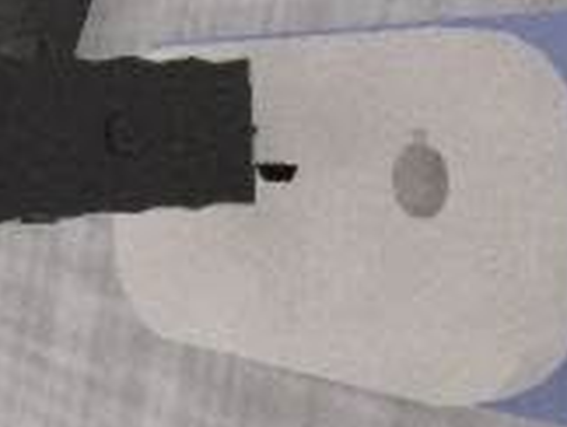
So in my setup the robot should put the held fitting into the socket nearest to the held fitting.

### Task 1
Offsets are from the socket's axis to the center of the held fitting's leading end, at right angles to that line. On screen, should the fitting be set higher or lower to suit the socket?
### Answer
lower

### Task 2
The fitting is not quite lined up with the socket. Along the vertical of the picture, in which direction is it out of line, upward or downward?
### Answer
Upward
